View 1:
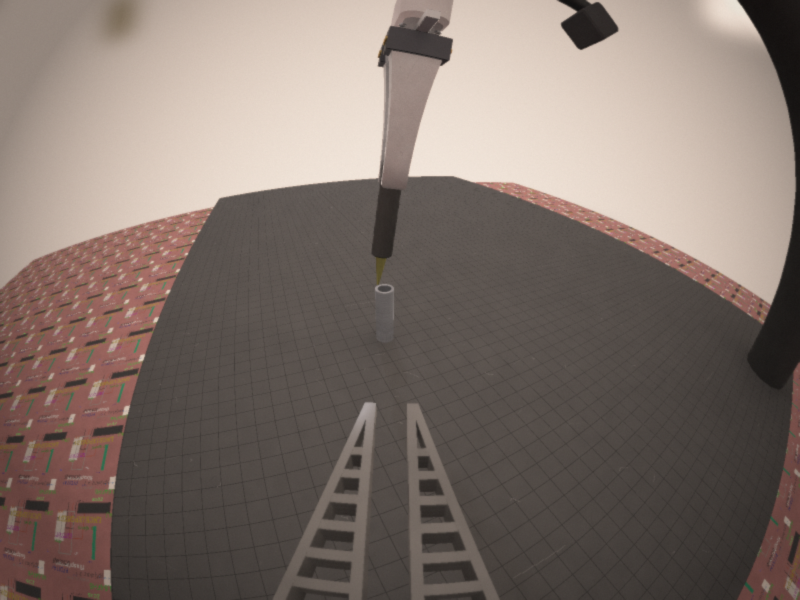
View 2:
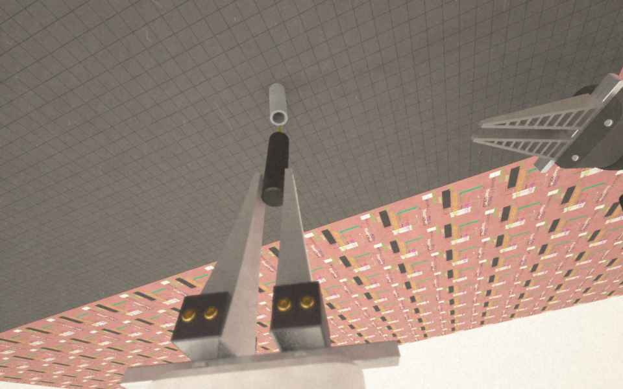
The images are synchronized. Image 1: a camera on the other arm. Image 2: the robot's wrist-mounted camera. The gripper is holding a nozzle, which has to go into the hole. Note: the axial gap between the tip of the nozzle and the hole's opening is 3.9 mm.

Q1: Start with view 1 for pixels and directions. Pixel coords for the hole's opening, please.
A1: x=384, y=288
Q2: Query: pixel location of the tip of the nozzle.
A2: x=377, y=284
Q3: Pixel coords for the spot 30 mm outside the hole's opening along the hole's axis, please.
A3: x=384, y=254
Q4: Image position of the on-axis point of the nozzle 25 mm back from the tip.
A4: x=381, y=255
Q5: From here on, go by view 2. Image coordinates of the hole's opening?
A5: x=278, y=118
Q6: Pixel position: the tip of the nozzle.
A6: x=280, y=125
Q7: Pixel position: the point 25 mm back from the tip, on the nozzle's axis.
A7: x=279, y=140
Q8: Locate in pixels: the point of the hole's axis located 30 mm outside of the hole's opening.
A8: x=280, y=138
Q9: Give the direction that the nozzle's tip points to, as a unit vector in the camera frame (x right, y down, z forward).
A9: [-0.04, -0.65, 0.76]
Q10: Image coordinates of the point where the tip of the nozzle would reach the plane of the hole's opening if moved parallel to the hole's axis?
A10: x=280, y=123
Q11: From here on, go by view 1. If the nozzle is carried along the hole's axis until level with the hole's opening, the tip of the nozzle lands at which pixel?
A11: x=377, y=288
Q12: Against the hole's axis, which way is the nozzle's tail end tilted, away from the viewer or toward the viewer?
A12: Away
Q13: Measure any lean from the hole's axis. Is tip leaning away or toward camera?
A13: toward
